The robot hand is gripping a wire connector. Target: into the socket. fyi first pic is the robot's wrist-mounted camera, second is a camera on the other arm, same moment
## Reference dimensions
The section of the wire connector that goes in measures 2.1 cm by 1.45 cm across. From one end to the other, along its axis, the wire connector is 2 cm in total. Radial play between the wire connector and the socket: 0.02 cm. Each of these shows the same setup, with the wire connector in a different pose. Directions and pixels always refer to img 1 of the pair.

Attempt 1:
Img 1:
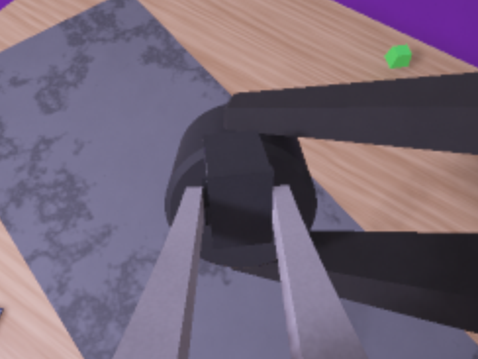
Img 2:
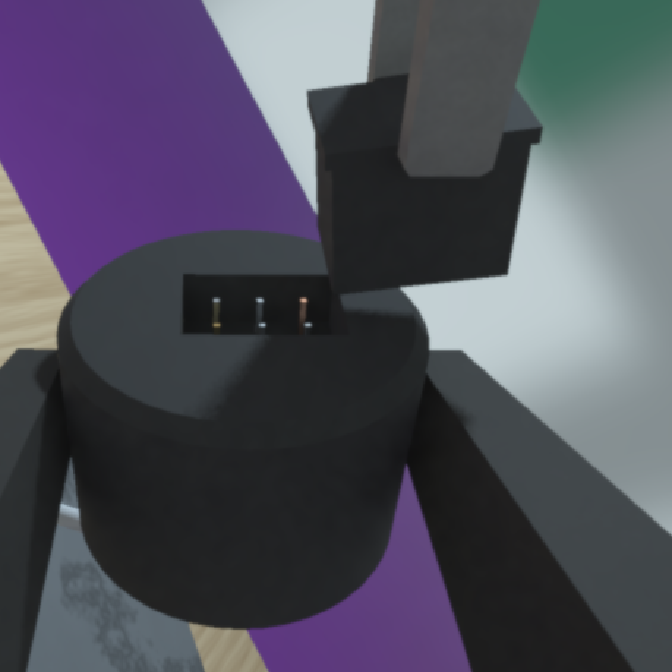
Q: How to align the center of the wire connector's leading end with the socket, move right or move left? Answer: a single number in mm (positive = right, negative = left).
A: 1
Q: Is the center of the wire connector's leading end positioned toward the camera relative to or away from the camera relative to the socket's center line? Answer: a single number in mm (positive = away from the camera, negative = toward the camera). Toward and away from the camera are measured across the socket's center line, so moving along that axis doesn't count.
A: -18
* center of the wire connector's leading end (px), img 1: (231, 164)
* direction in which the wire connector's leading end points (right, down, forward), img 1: [-0.14, -0.54, 0.83]

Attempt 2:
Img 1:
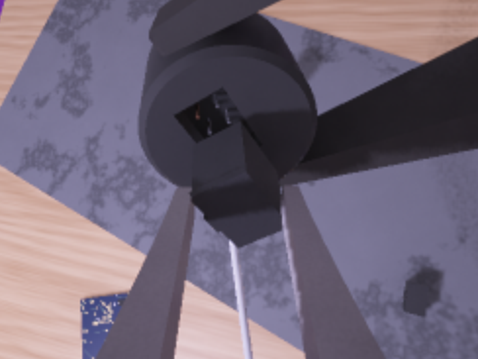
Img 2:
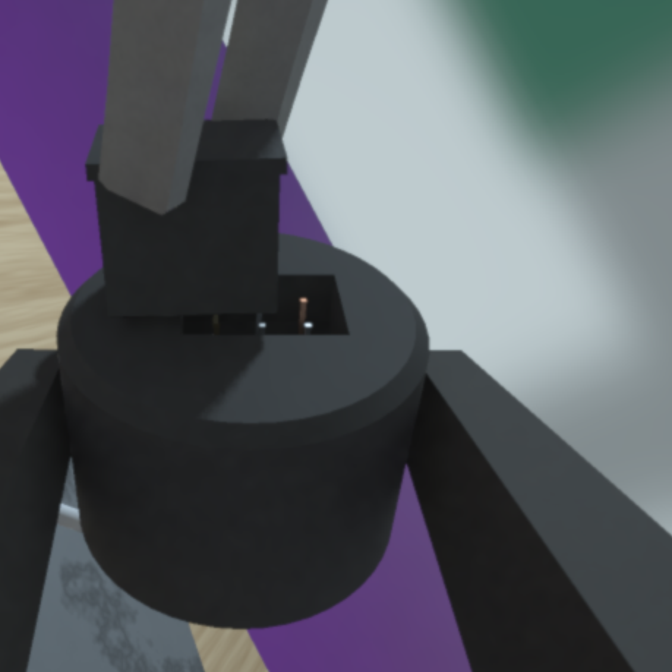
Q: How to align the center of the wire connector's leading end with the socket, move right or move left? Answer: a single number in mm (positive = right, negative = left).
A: -3
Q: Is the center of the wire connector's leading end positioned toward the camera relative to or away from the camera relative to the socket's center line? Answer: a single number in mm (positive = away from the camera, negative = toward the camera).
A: 9
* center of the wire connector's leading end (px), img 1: (236, 158)
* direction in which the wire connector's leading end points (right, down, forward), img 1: [-0.07, -0.64, 0.77]
